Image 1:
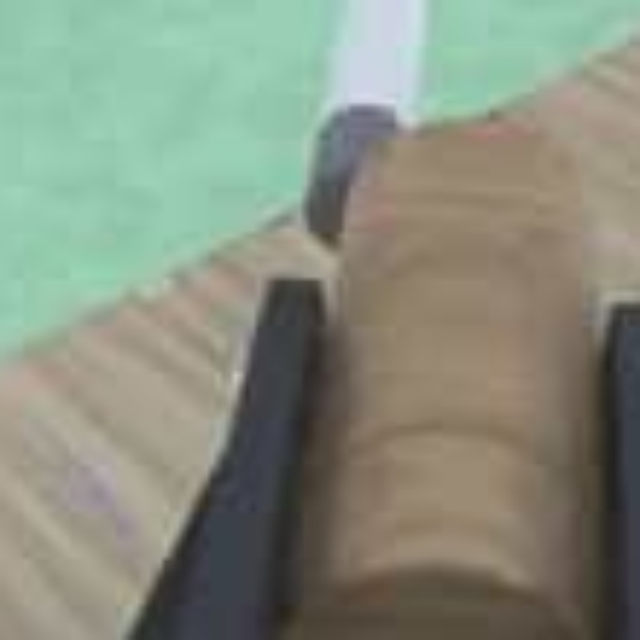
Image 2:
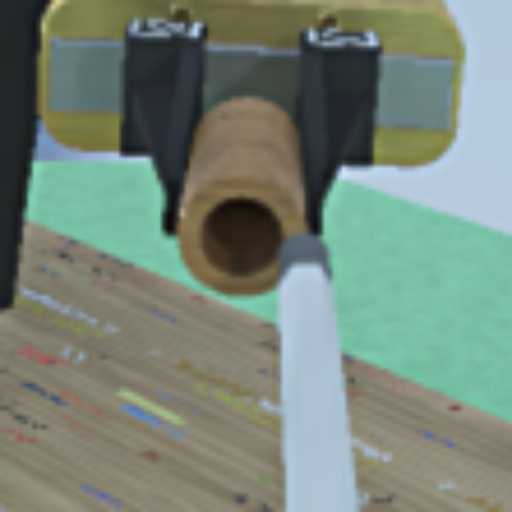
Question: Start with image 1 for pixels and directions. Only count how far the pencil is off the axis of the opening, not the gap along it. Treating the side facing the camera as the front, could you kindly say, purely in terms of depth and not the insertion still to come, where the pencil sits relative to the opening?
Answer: Behind it

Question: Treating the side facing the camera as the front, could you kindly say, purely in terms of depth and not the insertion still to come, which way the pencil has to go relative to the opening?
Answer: Toward the front

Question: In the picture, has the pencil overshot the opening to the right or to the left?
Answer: It has overshot to the left.

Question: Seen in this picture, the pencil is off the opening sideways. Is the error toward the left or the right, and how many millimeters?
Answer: Toward the left, 10.3 mm

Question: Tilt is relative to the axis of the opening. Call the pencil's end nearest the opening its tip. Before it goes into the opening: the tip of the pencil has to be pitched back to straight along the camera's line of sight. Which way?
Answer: Away from the lens

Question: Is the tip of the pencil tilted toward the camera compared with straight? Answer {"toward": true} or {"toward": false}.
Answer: {"toward": true}
